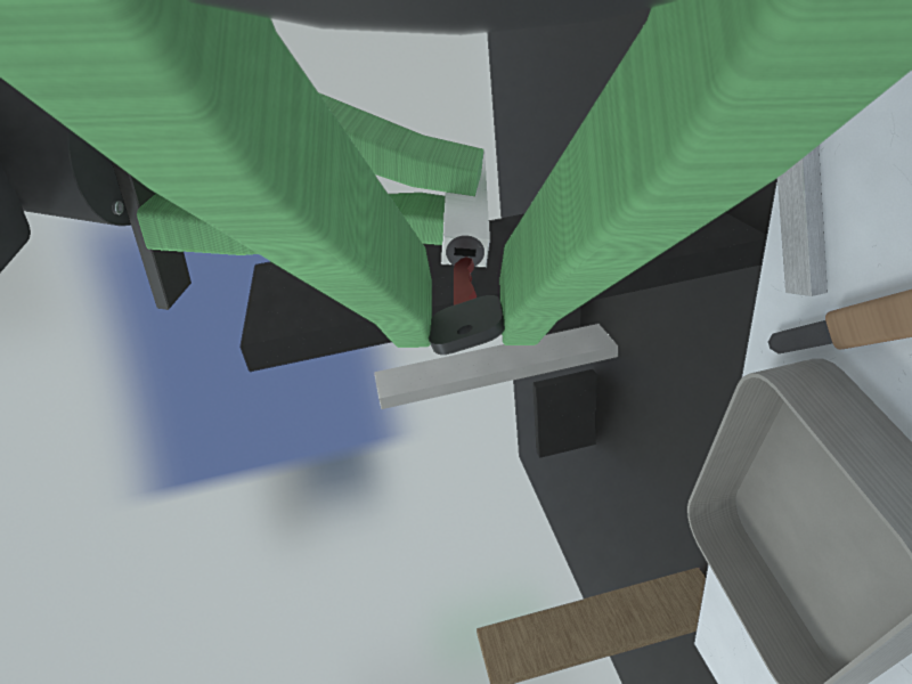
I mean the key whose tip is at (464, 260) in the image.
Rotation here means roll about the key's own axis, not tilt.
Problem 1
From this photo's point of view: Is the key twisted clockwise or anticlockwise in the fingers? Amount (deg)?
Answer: Anticlockwise, 18°
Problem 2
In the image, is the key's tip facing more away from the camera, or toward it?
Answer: Away
